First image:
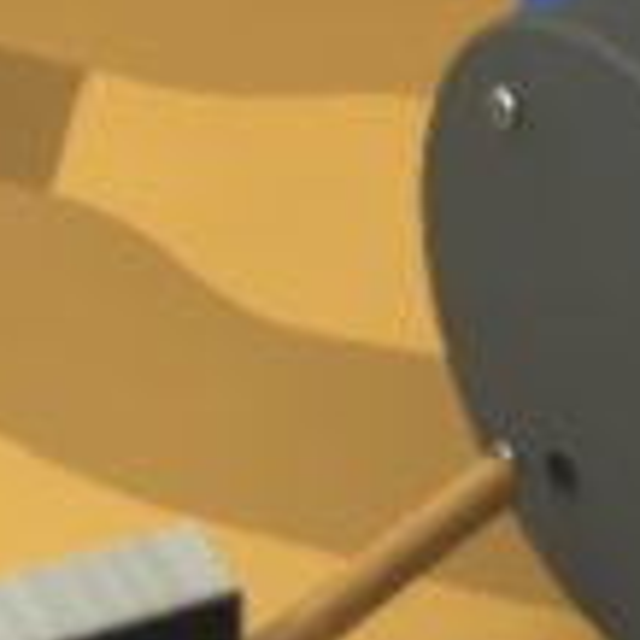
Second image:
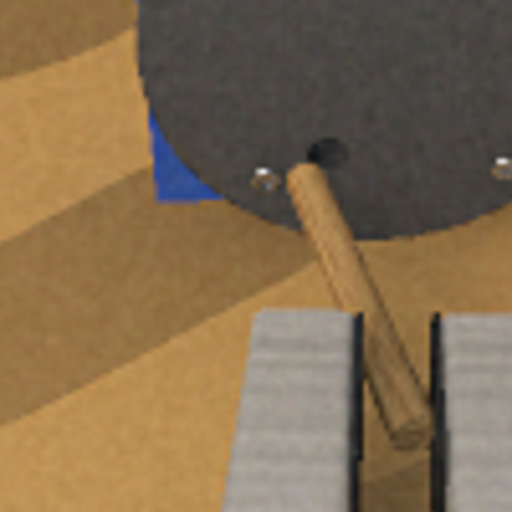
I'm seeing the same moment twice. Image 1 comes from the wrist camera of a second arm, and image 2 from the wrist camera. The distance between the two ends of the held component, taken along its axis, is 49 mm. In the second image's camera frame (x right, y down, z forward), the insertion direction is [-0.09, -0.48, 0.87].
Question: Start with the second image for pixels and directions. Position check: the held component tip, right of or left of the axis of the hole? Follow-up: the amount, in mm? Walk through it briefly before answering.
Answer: Tip at [305, 179], hole at [328, 154]
Gap along the axis ≈ 6.0 mm
Pushed straight in, it lands at [303, 155]
Its miss has a component of 25.0 px left
Scale that way ≈ 6.44 px/mm
Offset = 25.0 / 6.44 = 3.9 mm
=> Left, 3.9 mm
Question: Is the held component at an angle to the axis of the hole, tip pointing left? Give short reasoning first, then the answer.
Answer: Tip at [305, 179]
30 mm back along its center line: [365, 318]
If it were straight, that would be at [317, 323]
The difference has a component of 47.9 px right
At about 7.78 px/mm, that's 47.9 / 7.78 = 6.2 mm
Its tail end leans asin(6.2 / 30) = 12° that way, so its tip points left
=> Yes
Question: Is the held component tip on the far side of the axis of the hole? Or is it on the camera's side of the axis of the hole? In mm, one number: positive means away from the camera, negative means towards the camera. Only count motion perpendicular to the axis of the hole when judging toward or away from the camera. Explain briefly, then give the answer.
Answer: The second image: tip at [305, 179], hole at [328, 154]
The first image: tip at [499, 480], hole at [563, 479]
Let g be the gap along the axis, d the offset away from the second image's camera, and s the offset to the right in the second image
s ≈ -3.9 mm
In the second image it looks 3.2 mm out along the axis: 0.6 g + 0.8 d + 0.01 s = 3.2
In the first image it looks 6.5 mm out along the axis: 0.89 g + 0.31 d - 0.32 s = 6.5
Solving: g = 6.1 mm, d = -0.5 mm
=> -0.5
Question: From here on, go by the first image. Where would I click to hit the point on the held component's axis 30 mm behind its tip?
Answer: [308, 627]
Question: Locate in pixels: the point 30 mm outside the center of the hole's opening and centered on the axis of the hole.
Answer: [338, 593]
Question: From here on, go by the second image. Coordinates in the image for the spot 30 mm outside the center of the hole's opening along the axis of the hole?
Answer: [344, 289]
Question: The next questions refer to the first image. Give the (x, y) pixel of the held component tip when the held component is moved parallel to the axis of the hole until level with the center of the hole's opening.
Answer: [543, 458]
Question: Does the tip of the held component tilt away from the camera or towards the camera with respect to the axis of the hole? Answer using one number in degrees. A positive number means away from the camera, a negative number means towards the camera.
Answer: 8
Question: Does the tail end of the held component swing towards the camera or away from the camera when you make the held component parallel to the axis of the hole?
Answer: Away
